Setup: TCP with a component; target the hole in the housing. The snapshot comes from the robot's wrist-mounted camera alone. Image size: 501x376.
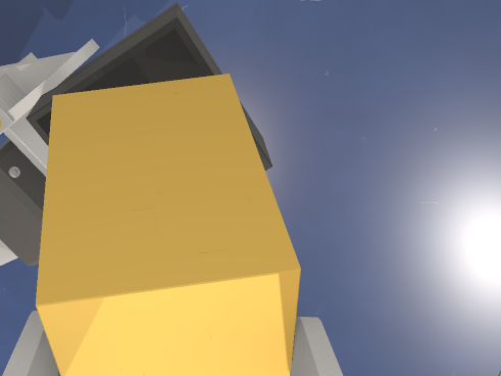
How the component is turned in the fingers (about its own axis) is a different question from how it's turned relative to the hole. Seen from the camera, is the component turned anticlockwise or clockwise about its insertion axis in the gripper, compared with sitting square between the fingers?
Anticlockwise

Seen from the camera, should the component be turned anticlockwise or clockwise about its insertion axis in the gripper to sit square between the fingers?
Clockwise

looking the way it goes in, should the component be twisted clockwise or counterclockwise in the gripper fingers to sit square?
clockwise

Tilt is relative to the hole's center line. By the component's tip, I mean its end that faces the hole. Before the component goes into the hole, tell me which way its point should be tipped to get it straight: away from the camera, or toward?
Away

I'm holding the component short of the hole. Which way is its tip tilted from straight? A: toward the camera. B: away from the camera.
A

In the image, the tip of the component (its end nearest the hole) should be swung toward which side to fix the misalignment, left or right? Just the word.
right

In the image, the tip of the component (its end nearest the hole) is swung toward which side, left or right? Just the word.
left

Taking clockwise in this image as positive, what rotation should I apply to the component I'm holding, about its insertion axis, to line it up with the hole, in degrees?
-28°

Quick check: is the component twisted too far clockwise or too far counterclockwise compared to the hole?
clockwise

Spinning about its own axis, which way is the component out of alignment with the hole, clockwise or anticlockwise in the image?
It's out clockwise.
